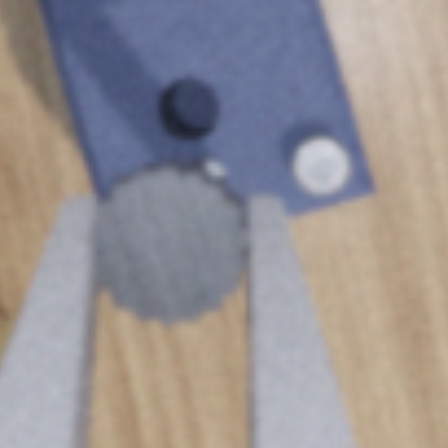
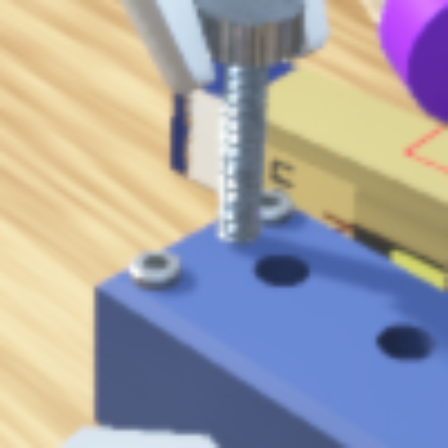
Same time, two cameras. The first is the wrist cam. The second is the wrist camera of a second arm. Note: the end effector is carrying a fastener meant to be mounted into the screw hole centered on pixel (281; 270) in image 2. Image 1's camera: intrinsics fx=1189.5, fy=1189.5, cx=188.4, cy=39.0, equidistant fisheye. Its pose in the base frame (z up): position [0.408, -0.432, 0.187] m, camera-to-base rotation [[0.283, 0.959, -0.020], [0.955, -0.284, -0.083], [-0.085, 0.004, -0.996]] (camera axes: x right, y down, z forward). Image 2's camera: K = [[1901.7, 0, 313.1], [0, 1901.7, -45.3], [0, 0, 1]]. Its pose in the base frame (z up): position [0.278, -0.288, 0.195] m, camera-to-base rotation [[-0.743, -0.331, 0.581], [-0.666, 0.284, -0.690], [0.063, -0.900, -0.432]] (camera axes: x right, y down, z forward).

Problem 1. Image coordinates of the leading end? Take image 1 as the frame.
(202, 183)
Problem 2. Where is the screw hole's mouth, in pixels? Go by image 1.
(188, 109)
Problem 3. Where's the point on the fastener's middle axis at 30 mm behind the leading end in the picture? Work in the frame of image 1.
(172, 238)
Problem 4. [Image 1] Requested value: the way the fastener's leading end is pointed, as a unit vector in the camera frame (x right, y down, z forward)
[0.10, -0.05, 0.99]
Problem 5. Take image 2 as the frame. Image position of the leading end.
(239, 233)
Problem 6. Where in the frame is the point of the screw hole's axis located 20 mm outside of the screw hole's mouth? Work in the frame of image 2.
(290, 140)
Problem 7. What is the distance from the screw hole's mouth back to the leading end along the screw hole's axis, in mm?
1.2 mm
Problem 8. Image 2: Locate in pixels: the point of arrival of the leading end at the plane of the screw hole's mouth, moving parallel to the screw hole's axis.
(238, 240)
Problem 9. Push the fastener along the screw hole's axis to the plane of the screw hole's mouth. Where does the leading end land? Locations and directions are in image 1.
(203, 181)
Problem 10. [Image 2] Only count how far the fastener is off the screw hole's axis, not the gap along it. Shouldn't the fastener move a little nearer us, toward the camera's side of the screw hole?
Yes
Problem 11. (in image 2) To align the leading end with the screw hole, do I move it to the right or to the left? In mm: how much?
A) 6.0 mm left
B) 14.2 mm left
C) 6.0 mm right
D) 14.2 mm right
C
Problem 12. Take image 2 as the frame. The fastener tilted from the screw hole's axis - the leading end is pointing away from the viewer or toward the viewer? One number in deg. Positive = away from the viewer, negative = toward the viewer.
-3
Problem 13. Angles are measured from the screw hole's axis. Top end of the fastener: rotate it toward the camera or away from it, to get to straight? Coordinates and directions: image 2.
Toward
